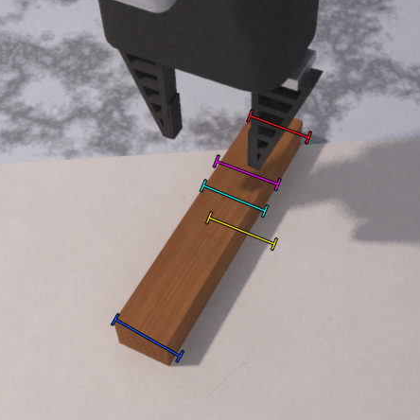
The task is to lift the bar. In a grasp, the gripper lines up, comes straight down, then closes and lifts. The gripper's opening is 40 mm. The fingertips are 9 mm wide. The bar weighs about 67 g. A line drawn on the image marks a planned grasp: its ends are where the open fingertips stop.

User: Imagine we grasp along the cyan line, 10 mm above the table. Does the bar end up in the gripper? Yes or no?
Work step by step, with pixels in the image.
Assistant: Open fingertips: (203, 185) and (264, 211)
Way in: clear.
The fingers overlap it by 12 mm from their tips.
Width at the pads: 29 mm
Once gripped, the pads press on it head-on.
Weight: about 67 g
Center of mass: (217, 224), 21 mm horizontally from the middle of where it's gripped
The pads can hold that.
Answer: Yes
